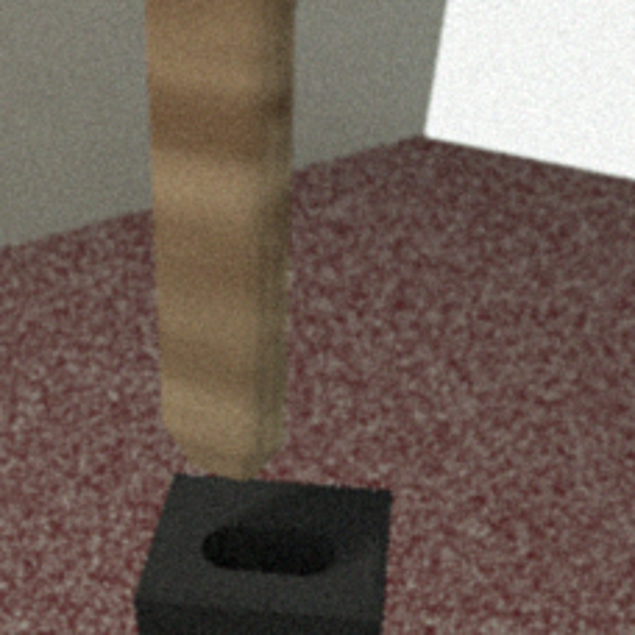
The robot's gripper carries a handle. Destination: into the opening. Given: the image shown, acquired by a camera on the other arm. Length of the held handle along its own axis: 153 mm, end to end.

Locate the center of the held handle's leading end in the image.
(223, 465)
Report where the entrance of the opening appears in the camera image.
(268, 550)
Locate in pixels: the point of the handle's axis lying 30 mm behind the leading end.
(220, 144)
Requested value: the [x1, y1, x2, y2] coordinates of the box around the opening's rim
[201, 525, 336, 576]
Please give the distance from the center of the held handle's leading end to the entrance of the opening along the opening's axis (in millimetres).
12.8 mm
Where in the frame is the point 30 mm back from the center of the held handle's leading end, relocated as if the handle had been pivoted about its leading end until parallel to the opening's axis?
(202, 170)
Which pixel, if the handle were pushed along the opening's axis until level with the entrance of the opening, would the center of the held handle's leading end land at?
(229, 559)
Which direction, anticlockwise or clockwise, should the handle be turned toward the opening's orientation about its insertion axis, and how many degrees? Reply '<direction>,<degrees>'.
anticlockwise,26
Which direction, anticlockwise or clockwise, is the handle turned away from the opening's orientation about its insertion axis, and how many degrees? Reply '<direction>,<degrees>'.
clockwise,26
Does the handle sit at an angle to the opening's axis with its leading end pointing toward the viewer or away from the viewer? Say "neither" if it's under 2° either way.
toward
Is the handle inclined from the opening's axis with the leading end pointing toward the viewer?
yes
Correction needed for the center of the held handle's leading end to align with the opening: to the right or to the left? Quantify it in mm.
right, 4.2 mm
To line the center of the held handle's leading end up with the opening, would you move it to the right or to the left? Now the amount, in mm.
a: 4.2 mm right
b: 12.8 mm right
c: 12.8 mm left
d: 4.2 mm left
a
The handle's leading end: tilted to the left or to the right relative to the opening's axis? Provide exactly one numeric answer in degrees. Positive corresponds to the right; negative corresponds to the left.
-3
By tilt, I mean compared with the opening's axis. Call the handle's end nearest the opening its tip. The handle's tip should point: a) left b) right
b
